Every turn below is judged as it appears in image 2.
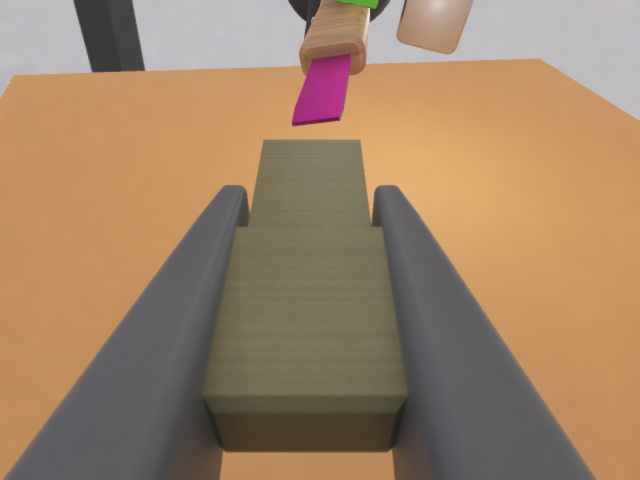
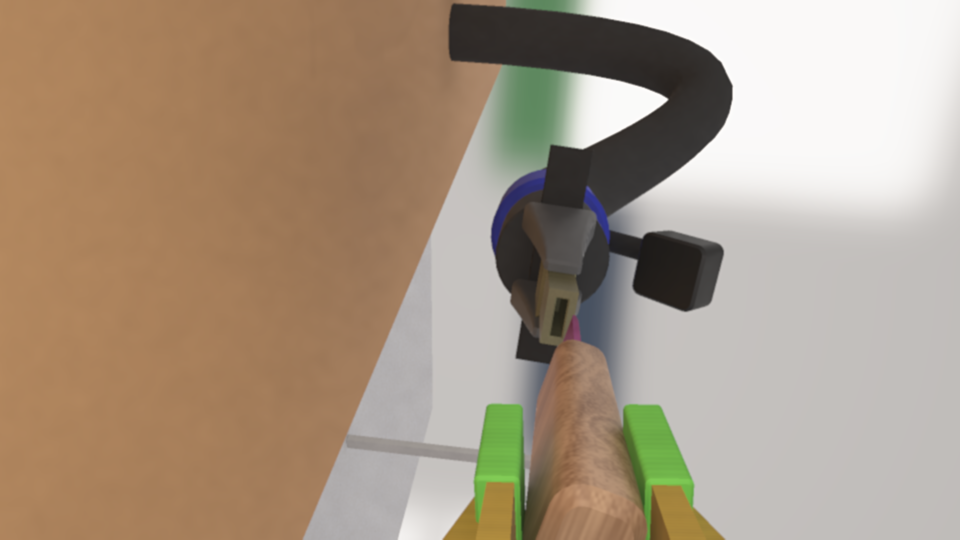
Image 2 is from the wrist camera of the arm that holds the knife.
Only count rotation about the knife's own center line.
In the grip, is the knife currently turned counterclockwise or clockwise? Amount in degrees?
Clockwise, 21°
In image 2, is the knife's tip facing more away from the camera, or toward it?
Away
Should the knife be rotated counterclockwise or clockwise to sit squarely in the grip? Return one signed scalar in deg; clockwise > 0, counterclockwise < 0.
-21
